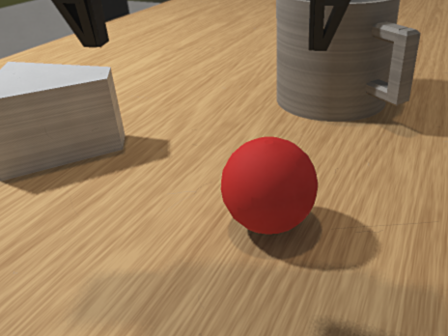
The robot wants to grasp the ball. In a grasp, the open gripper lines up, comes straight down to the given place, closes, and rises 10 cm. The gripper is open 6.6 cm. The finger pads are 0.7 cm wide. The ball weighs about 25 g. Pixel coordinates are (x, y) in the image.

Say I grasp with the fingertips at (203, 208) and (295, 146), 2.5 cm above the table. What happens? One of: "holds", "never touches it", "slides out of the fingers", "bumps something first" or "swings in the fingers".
holds
